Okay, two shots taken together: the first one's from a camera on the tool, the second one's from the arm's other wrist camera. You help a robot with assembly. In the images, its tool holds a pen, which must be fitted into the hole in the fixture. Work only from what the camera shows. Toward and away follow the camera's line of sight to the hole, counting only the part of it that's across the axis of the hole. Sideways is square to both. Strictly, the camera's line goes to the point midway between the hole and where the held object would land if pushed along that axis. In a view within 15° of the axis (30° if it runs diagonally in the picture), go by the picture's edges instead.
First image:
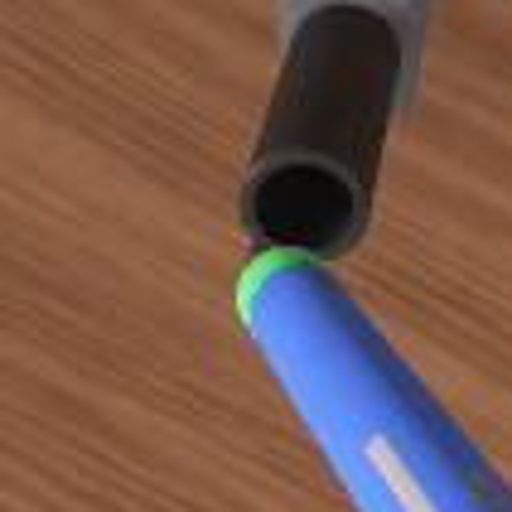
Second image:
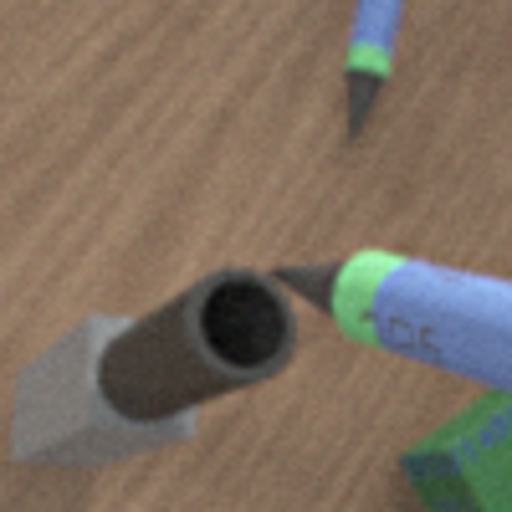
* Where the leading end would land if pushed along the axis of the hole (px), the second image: [243, 288]
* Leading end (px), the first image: [252, 248]

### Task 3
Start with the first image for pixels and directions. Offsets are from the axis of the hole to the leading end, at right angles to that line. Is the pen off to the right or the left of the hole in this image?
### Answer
The left

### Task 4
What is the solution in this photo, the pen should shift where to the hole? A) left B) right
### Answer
B

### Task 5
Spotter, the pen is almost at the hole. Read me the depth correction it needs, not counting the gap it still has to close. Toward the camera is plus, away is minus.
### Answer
+1.3 mm

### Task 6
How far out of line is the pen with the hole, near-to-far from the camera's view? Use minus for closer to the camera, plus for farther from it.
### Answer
+1.3 mm
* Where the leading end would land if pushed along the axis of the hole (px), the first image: [264, 209]
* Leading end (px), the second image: [270, 272]
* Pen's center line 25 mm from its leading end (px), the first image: [303, 318]
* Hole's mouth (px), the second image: [243, 323]
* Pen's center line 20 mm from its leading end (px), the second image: [390, 303]

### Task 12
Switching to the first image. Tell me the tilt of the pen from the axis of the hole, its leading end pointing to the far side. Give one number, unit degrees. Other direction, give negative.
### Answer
21

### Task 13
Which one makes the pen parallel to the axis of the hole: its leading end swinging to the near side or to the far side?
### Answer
Near side
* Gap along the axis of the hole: 8.1 mm

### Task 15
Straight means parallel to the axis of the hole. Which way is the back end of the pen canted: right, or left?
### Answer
It's canted right.
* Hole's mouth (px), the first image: [304, 208]
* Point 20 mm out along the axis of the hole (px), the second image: [318, 285]
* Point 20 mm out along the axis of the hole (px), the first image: [276, 311]

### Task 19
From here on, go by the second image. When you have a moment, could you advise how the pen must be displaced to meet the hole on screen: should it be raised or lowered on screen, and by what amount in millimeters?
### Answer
Lowered, 3.7 mm

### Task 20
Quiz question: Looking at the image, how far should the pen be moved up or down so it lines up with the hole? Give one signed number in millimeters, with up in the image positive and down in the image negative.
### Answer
-3.7 mm

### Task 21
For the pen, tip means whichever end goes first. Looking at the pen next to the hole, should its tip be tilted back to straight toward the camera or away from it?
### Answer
Its tip should be tilted back away from the camera.
